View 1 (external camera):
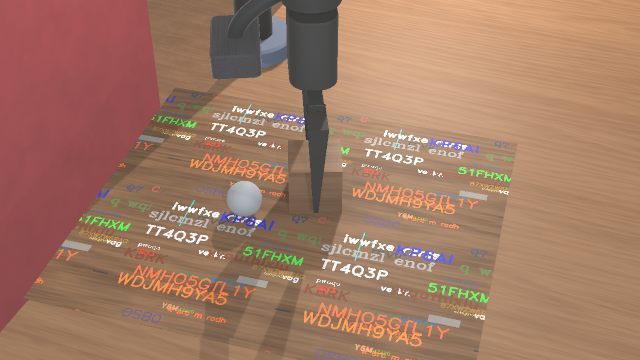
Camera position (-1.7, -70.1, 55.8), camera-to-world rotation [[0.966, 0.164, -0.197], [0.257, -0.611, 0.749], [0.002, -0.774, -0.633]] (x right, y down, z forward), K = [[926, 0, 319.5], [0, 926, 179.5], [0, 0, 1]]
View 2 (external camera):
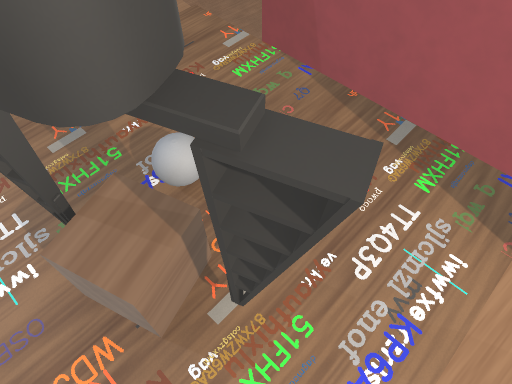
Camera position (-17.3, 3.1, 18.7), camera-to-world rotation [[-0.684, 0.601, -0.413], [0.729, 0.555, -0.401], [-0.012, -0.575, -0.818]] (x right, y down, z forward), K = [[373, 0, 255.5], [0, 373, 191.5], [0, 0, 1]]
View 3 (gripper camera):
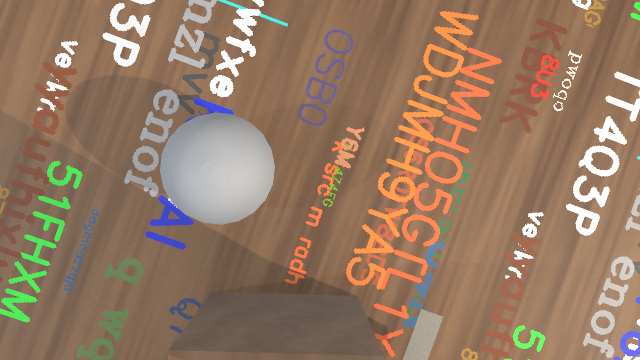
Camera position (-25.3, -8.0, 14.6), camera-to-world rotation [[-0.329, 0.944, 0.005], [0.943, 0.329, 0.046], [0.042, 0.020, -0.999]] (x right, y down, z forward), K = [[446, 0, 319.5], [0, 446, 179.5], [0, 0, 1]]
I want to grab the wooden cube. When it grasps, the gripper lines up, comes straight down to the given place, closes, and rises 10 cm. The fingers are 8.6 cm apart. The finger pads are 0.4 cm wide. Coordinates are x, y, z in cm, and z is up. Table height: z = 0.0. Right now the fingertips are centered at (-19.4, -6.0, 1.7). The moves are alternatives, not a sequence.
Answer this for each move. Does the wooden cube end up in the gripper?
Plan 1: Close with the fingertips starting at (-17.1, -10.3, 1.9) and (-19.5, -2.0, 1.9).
Yes.
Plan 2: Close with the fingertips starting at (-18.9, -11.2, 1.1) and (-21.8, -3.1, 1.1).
Yes.
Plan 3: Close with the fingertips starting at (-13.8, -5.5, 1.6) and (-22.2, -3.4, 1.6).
No.
